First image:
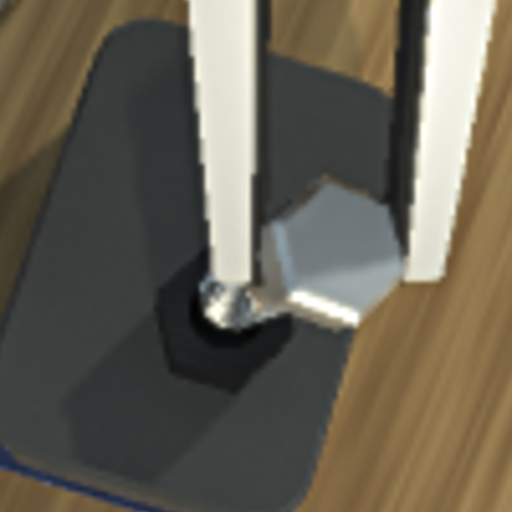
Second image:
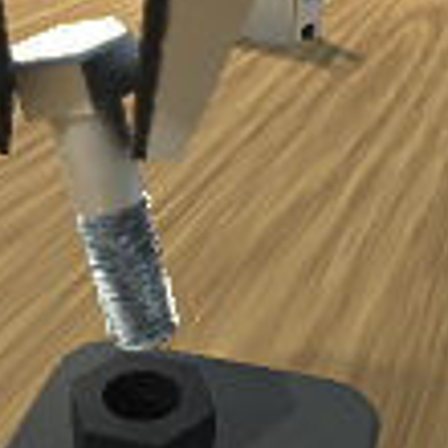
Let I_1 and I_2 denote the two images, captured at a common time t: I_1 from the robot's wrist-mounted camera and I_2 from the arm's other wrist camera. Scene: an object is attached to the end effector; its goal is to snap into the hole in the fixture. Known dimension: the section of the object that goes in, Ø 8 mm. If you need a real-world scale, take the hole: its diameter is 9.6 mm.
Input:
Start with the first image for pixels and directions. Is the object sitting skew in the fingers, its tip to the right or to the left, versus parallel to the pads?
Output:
left
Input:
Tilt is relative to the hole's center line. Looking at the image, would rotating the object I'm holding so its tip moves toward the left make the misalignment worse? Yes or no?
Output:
Yes
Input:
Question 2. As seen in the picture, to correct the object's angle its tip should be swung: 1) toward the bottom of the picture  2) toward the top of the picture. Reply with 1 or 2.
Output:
1
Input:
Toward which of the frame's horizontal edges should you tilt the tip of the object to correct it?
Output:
Toward the bottom edge
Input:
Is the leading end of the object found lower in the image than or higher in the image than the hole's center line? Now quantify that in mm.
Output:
0 mm
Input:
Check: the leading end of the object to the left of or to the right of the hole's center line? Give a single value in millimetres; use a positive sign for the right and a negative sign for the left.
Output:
0
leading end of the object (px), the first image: (230, 297)
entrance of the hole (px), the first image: (226, 312)
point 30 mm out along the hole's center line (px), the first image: (251, 252)
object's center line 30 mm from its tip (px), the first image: (325, 256)
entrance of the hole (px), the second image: (142, 395)
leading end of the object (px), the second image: (144, 332)
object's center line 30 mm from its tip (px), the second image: (78, 82)
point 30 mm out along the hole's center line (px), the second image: (141, 166)
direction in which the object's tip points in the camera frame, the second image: [0.27, 0.84, 0.48]
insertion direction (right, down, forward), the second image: [0.06, 0.81, 0.58]
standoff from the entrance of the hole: 9 mm
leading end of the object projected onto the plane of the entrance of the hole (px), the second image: (144, 394)
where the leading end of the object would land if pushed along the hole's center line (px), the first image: (223, 312)
